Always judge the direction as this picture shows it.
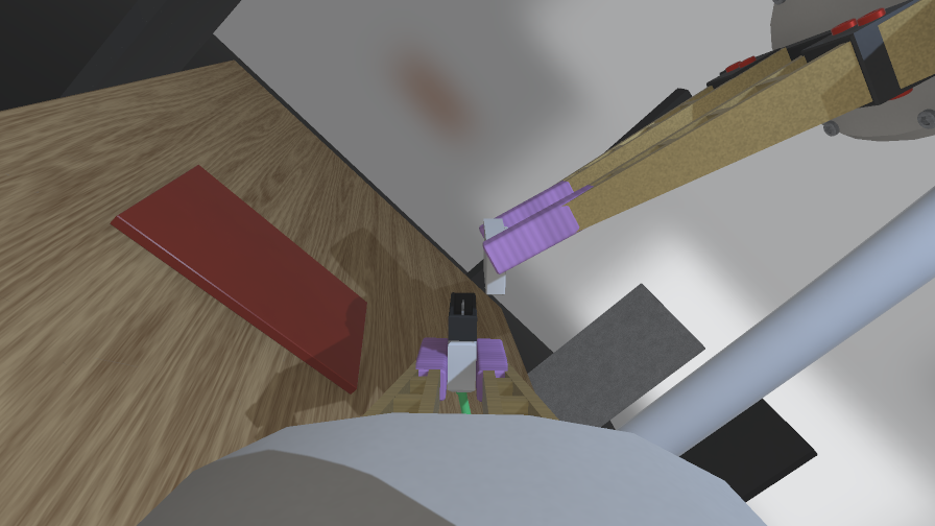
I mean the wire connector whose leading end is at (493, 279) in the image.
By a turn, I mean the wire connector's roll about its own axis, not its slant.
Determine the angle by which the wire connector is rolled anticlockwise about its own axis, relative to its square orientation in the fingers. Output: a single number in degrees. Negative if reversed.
0
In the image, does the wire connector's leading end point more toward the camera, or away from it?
away
